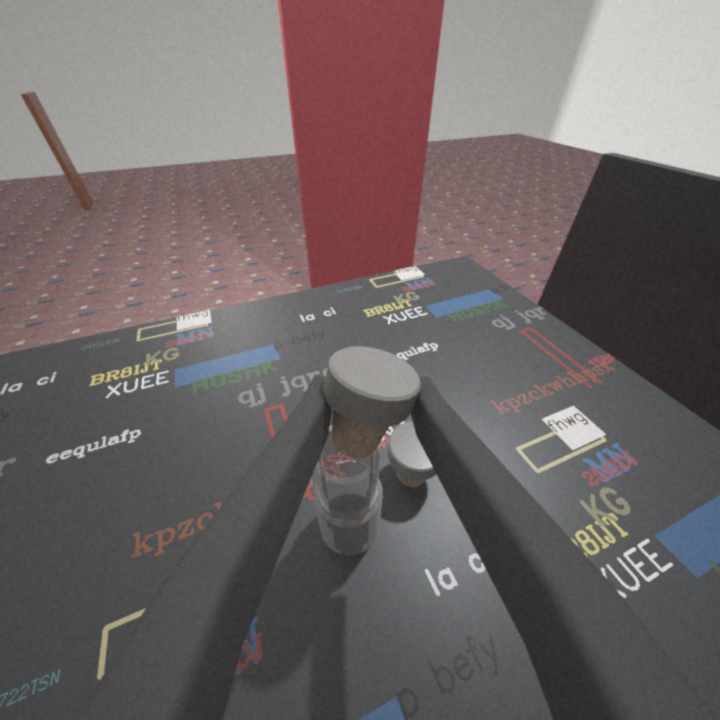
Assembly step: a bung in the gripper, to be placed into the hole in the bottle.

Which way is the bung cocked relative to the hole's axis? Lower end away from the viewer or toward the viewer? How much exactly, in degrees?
Toward, 12.7°
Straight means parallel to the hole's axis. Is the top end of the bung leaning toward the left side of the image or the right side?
Right side
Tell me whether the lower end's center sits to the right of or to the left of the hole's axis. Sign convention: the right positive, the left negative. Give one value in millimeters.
4
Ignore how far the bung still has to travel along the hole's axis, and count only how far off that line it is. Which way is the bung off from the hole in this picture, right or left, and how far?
Right, 4 mm
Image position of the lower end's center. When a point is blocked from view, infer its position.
(354, 440)
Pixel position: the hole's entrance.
(345, 450)
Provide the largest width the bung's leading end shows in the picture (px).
46 px
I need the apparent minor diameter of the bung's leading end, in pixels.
32 px
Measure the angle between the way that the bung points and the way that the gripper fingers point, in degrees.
83.7°
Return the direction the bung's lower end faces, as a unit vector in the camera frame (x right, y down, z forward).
[-0.23, 0.84, 0.48]
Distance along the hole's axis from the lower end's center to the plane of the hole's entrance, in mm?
9 mm
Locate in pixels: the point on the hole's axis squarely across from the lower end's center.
(345, 439)
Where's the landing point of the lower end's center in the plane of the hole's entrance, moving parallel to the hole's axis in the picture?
(354, 451)
